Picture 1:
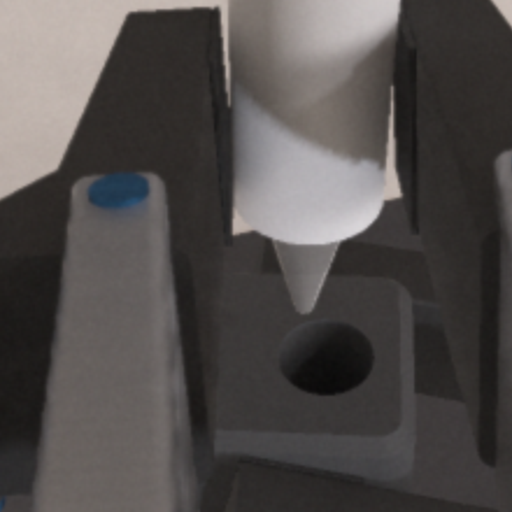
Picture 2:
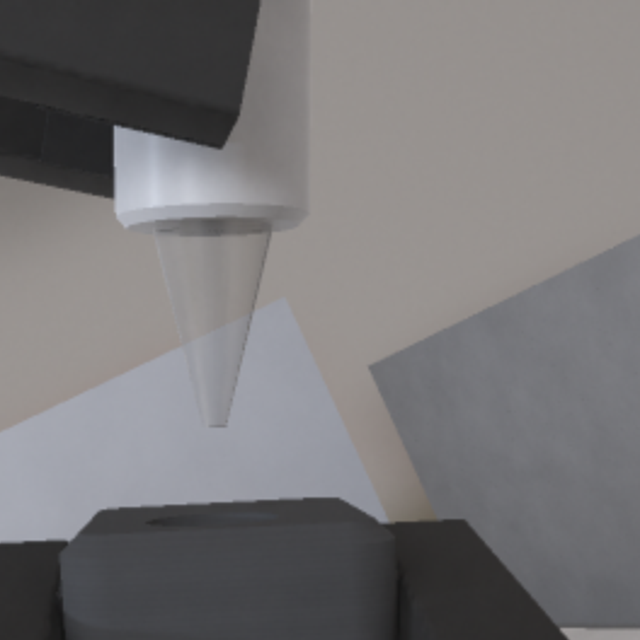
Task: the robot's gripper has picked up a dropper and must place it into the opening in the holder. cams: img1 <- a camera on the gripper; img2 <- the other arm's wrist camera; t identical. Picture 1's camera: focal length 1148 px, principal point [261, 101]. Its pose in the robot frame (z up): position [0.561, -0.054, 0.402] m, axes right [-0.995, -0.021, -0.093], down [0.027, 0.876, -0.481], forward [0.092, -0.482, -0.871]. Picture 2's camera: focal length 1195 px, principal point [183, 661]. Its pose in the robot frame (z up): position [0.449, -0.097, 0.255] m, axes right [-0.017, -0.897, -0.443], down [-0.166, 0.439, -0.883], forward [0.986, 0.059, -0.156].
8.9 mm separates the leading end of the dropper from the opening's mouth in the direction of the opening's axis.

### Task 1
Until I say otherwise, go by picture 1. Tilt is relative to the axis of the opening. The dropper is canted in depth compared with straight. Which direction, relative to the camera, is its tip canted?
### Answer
Toward the camera
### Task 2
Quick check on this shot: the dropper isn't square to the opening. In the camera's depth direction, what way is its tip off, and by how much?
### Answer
Toward the camera, 2°
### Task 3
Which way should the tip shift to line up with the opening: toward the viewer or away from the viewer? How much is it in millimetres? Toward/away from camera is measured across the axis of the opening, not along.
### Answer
Toward, 0.9 mm
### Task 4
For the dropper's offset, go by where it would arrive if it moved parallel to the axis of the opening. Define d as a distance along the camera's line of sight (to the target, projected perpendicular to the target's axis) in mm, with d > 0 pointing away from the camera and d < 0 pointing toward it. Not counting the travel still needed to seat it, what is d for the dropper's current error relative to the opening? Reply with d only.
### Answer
0.9
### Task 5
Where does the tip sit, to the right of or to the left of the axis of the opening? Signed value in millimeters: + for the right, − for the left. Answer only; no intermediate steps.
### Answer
-2.8
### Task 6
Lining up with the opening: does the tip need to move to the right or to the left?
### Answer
Right
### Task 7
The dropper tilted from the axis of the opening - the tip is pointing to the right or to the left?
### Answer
Left
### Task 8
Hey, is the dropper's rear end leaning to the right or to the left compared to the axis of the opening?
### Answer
Right
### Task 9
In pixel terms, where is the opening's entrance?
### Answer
[325, 356]
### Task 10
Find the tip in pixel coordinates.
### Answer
[303, 307]
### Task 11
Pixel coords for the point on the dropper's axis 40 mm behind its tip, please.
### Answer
[311, 54]
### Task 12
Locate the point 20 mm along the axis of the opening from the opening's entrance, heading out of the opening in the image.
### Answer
[324, 252]
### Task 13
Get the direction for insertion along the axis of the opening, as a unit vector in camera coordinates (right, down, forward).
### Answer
[0.04, 0.79, 0.61]
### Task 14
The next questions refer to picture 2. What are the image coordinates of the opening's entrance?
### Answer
[212, 519]
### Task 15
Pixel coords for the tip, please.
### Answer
[214, 427]
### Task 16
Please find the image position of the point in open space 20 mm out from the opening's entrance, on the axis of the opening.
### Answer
[202, 309]
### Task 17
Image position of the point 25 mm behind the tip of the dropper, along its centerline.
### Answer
[212, 158]
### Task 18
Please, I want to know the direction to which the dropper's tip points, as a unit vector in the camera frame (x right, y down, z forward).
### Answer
[0.01, 0.97, 0.24]
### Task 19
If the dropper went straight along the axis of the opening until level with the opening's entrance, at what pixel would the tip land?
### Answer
[218, 516]
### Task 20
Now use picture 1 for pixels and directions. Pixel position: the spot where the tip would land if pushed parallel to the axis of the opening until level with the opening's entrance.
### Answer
[304, 351]
